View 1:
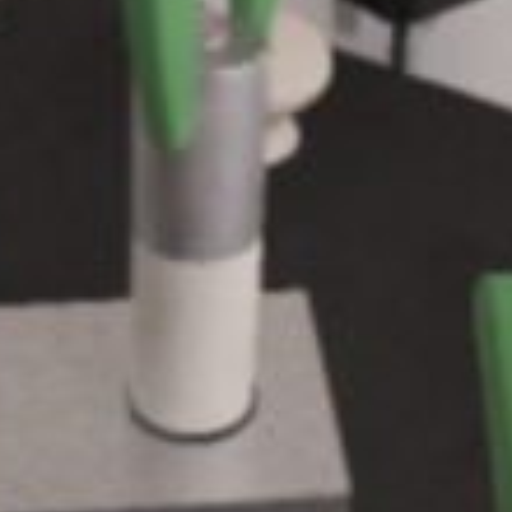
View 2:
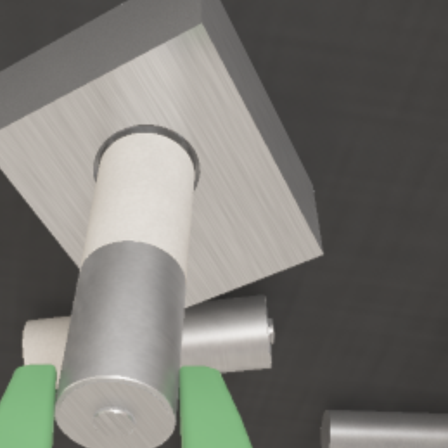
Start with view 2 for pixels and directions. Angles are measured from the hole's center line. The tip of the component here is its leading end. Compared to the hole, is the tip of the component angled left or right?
Right.
